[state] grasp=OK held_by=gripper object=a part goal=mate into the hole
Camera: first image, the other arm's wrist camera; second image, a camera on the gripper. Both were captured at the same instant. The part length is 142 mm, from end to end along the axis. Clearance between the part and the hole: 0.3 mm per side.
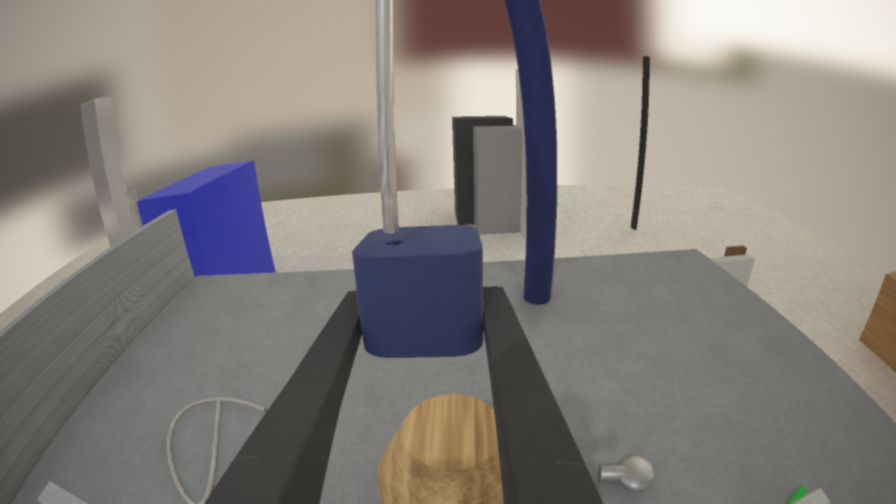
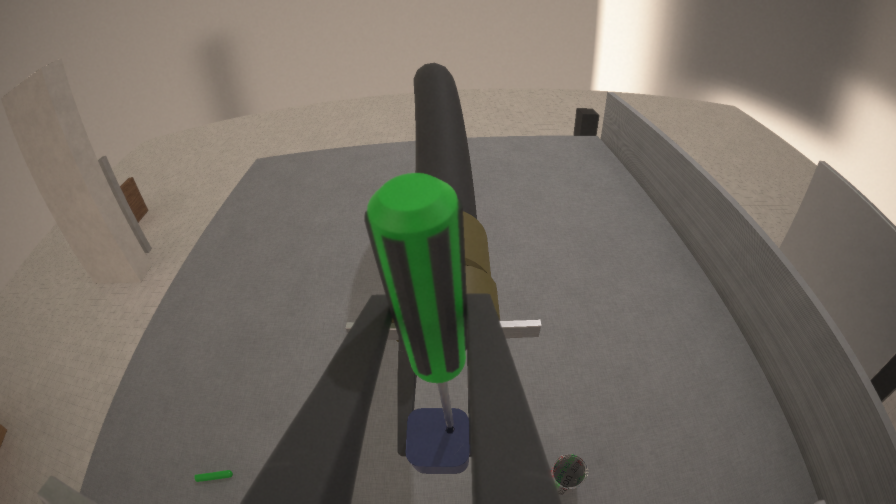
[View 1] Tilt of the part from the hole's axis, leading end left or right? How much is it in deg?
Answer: left, 1 degree
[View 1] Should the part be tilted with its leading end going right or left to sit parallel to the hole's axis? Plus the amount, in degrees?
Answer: right, 1 degree
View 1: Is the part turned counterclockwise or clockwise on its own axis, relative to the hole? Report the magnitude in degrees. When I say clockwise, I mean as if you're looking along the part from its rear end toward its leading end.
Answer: Hard to tell from this view: somewhere between 11 degrees clockwise and 18 degrees counterclockwise. A closer look or another angle would help.
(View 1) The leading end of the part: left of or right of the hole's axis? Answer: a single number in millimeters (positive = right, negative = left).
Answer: 0
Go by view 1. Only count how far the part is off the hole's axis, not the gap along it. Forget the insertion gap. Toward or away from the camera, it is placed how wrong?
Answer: Too much toward the camera
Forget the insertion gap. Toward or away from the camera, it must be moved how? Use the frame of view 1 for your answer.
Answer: Away from the camera
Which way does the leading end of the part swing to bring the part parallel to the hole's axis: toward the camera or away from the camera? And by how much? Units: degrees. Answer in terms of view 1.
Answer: toward, 3 degrees
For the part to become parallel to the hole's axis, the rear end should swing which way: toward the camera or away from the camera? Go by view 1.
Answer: away
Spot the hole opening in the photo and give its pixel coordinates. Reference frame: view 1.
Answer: (393, 242)
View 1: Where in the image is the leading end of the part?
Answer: (391, 232)
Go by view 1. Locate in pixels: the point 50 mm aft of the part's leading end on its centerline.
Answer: (384, 27)
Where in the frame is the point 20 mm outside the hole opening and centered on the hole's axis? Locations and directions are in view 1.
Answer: (388, 163)
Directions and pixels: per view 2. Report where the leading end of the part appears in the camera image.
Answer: (449, 424)
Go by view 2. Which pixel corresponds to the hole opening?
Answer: (449, 429)
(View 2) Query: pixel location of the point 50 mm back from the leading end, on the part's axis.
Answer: (442, 384)
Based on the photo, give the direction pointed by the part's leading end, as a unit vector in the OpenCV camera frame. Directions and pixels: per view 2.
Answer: [0.06, 0.70, 0.71]
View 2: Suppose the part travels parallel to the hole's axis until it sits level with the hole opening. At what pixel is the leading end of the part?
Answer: (450, 425)
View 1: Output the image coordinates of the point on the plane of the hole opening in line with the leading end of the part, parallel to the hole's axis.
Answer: (392, 244)
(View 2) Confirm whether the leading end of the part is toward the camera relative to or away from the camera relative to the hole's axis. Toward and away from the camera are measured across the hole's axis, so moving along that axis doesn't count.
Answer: away
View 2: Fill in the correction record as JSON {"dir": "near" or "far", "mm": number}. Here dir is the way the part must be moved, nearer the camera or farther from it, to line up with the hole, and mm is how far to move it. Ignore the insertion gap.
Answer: {"dir": "near", "mm": 2}
